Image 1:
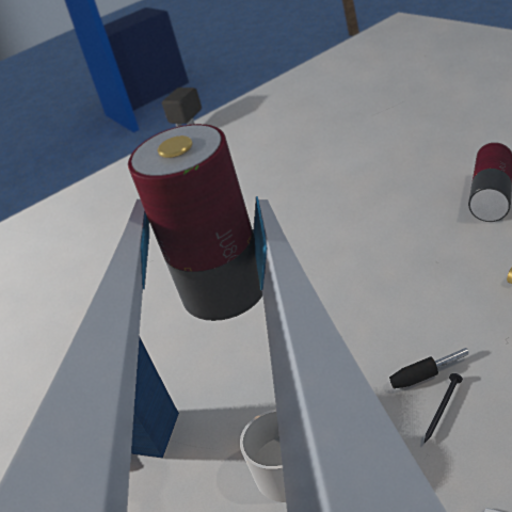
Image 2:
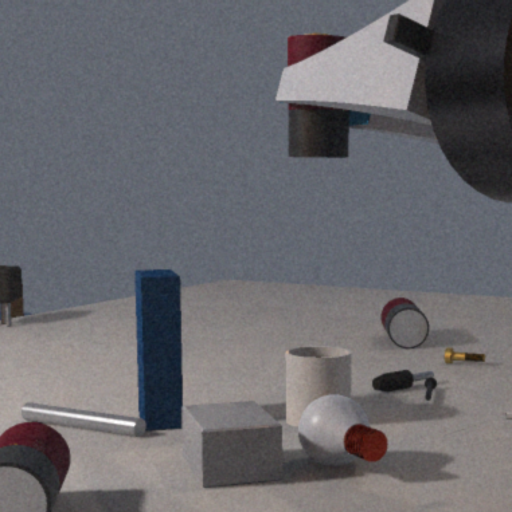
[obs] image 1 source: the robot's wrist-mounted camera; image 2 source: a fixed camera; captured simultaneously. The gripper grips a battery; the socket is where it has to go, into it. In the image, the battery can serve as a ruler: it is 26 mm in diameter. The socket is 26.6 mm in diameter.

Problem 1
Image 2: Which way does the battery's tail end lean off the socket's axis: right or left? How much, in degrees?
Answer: 0°
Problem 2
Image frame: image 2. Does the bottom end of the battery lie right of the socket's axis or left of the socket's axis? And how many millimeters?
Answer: 0 mm
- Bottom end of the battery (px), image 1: (224,289)
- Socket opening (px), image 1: (276,438)
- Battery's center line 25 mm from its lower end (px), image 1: (201,225)
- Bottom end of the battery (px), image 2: (318,157)
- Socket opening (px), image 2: (318,352)
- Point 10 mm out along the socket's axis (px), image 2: (318,329)
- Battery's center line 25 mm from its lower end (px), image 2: (318,98)
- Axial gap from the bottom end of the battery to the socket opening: 85 mm
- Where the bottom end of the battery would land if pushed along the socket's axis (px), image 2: (318,352)
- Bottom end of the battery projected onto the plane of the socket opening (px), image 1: (275,438)
